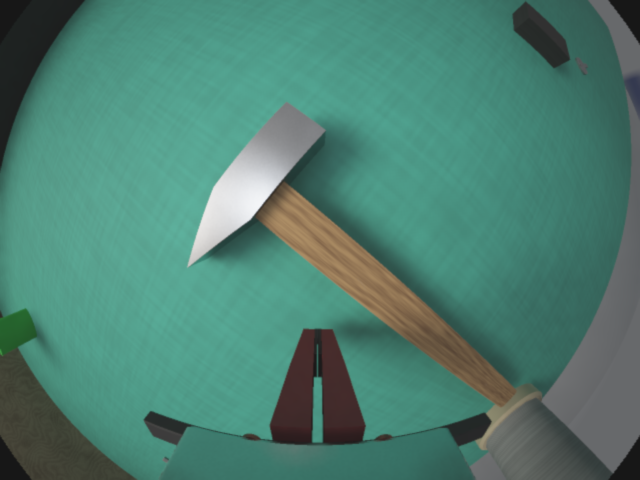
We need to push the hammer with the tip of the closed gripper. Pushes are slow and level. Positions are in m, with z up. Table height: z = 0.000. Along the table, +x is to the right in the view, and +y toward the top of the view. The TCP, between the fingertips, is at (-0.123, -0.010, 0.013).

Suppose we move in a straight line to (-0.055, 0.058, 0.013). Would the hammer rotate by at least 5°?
Yes

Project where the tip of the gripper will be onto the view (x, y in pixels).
(446, 213)

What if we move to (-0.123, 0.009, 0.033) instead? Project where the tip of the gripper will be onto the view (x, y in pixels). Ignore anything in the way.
(317, 327)
